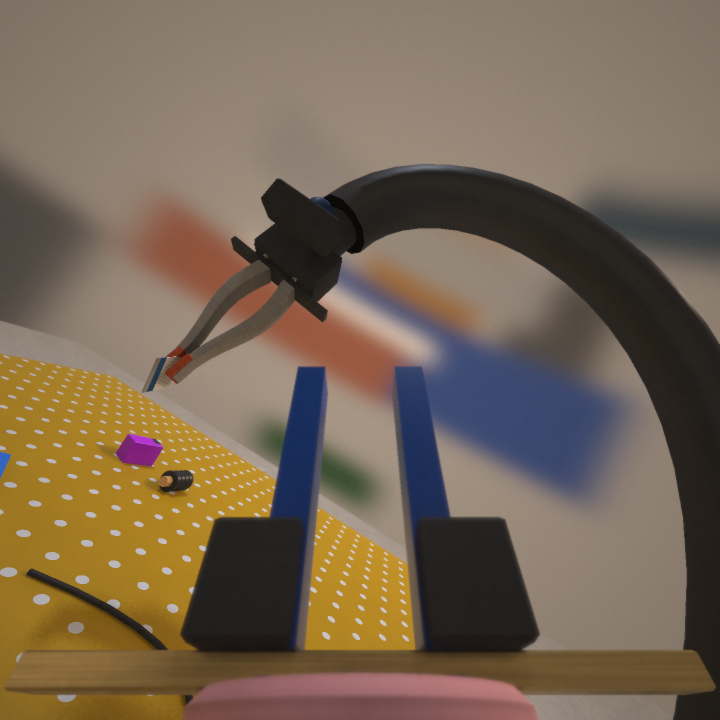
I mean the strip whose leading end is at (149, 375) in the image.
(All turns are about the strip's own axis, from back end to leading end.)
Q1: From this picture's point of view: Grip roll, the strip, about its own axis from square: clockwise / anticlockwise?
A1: anticlockwise

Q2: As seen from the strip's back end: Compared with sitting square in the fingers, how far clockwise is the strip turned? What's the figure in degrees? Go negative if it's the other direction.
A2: +11

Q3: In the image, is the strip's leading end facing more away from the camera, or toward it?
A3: toward
